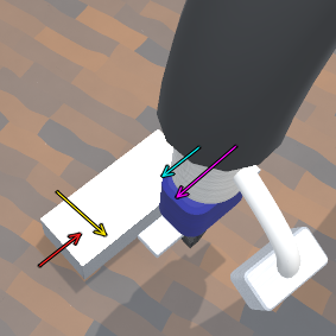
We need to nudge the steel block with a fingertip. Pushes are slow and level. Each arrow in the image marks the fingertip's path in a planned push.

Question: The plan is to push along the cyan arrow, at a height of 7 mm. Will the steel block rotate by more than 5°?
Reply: No.
